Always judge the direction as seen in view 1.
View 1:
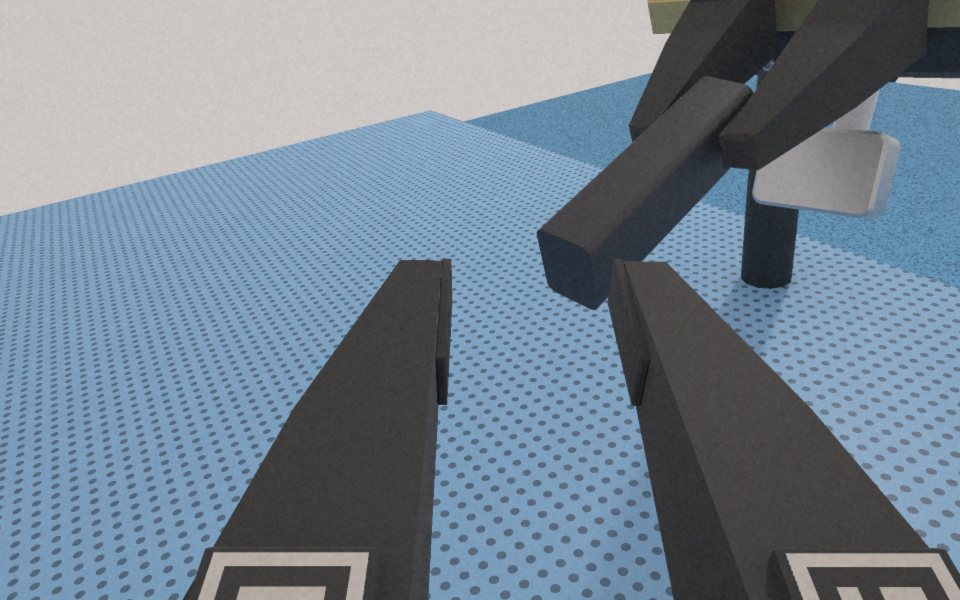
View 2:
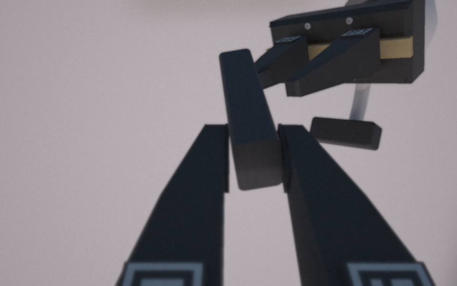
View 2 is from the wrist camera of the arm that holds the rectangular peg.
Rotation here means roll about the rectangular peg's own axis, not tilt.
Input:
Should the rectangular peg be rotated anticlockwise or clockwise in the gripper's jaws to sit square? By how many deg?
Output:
anticlockwise, 9 deg
